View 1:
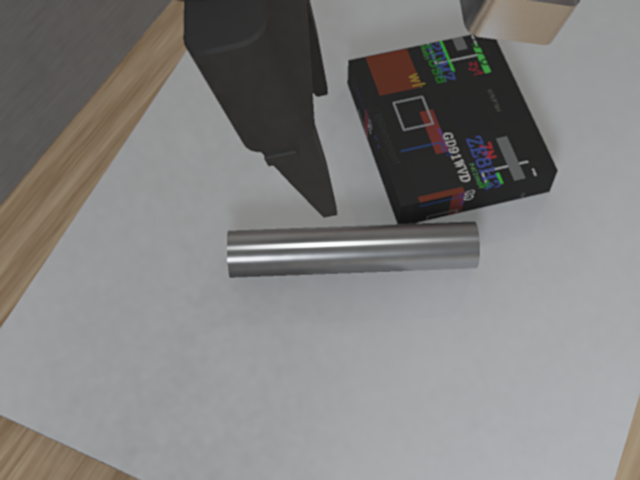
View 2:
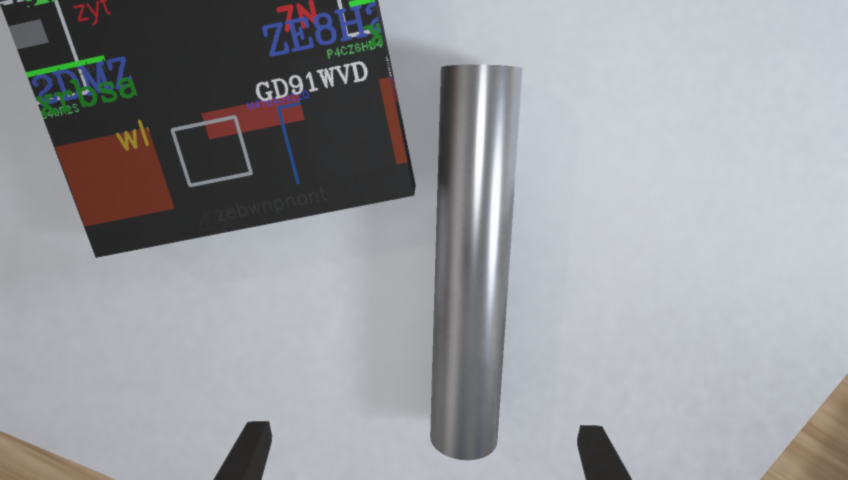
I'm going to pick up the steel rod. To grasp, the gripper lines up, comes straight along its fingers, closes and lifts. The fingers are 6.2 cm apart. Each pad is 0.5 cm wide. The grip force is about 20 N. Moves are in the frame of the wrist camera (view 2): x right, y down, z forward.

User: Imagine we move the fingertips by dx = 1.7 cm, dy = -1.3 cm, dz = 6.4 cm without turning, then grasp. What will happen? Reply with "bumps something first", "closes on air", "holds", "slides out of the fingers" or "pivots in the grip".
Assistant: holds
